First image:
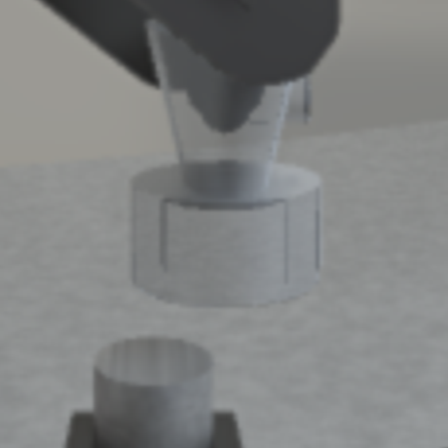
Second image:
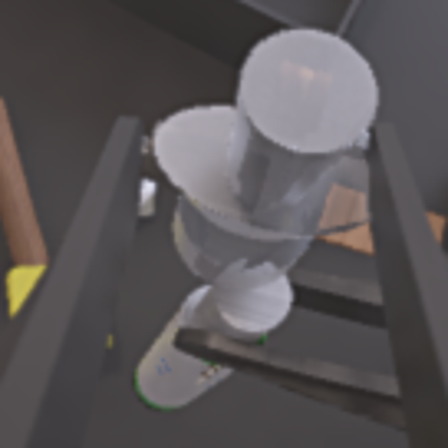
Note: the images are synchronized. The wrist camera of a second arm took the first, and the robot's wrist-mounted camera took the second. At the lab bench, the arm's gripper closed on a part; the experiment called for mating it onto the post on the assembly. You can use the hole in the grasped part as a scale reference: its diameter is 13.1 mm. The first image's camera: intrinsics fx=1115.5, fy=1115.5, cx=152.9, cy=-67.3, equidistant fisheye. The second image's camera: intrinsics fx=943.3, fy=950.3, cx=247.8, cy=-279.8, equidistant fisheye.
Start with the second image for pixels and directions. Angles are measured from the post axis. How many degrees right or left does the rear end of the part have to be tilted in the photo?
2.5° right.
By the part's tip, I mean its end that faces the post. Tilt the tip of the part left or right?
Left
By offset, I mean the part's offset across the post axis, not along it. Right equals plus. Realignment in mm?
3.6 mm
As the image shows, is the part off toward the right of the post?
No
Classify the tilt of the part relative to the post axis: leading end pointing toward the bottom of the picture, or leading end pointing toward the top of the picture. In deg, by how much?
down, 0.1°
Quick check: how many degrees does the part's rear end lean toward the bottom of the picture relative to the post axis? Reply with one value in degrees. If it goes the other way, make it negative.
-0.1
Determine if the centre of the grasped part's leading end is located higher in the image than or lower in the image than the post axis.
higher
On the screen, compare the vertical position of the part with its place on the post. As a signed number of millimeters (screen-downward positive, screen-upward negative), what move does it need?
+8.8 mm
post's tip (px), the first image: [153, 360]
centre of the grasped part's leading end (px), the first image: [225, 278]
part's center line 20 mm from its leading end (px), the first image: [225, 91]
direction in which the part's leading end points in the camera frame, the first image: [0.01, 1.00, 0.00]
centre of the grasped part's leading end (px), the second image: [238, 229]
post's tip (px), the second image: [252, 294]
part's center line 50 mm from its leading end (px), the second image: [306, 96]
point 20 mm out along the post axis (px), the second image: [282, 263]
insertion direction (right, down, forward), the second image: [-0.20, 0.72, 0.66]
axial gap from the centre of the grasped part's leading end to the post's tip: 6.8 mm
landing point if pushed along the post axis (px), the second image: [230, 241]
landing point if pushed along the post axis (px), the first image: [224, 337]
